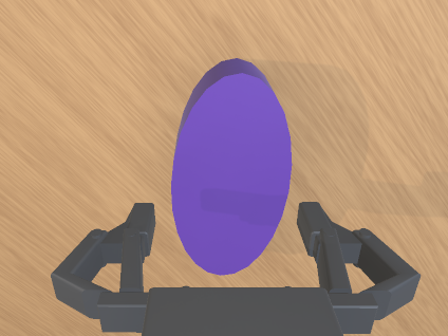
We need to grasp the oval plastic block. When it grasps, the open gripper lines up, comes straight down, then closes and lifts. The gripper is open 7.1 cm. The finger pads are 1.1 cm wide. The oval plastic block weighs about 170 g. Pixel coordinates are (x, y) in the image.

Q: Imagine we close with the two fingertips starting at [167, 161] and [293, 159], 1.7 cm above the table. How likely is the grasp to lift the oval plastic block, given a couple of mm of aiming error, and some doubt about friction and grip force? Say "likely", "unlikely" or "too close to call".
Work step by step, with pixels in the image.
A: Way in: clear.
The fingers overlap it by 1.1 cm from their tips.
Width at the pads: 6.3 cm
Once gripped, the pads press on it about 5° from head-on.
Weight: about 170 g
Center of mass: [228, 174], 1.1 cm horizontally from the middle of where it's gripped
The pads can hold that.
Answer: likely
